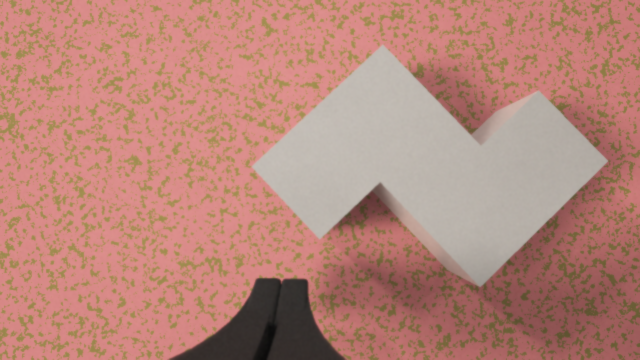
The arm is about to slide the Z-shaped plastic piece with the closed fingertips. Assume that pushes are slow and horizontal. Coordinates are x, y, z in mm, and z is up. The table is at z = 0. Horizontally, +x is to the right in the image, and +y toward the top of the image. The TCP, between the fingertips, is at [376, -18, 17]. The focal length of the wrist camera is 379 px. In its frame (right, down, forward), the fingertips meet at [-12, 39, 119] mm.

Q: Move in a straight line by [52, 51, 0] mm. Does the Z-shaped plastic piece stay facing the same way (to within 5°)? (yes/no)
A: yes
